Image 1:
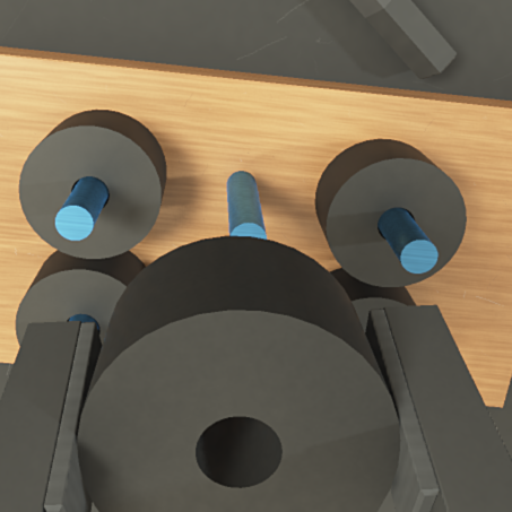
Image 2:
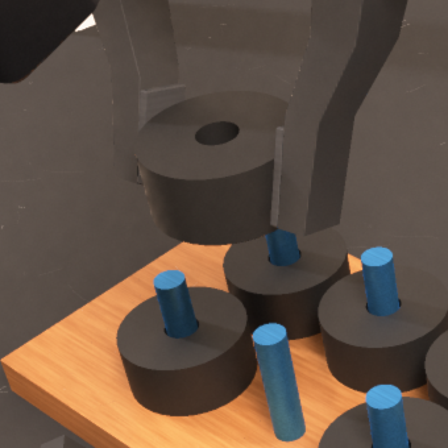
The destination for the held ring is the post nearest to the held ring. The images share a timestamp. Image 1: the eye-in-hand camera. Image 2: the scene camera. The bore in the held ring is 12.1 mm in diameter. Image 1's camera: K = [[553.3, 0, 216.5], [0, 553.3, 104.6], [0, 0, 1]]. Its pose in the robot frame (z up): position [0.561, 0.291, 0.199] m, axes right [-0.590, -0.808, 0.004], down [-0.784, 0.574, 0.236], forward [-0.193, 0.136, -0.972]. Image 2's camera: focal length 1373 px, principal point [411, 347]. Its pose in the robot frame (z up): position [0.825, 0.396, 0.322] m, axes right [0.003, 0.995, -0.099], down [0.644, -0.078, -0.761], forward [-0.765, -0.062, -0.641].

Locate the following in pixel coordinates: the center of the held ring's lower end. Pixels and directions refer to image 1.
[233, 351]
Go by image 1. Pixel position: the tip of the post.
[248, 240]
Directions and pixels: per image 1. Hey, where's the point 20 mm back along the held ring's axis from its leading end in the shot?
[238, 446]
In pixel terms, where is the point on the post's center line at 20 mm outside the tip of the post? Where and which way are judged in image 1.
[253, 278]
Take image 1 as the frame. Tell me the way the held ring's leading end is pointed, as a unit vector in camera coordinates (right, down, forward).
[0.00, -0.24, 0.97]
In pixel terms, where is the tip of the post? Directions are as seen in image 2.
[269, 334]
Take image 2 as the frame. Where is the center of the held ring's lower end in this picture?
[231, 198]
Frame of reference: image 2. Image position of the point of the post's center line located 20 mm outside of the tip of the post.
[258, 283]
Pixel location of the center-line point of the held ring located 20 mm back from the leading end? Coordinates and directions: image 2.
[217, 136]
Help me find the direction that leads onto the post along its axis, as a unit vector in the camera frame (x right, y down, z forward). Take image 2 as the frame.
[0.10, 0.76, 0.64]
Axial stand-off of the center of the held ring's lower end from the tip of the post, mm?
57.8 mm
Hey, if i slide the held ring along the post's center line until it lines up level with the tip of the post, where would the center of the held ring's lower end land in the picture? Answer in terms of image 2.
[266, 356]
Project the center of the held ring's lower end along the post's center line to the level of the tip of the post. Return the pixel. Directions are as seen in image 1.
[226, 211]
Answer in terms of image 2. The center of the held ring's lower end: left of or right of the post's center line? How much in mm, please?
left, 2.4 mm
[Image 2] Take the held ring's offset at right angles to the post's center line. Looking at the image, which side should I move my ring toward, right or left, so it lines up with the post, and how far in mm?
Right, 2.4 mm
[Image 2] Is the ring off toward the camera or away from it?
toward
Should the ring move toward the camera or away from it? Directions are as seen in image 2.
away
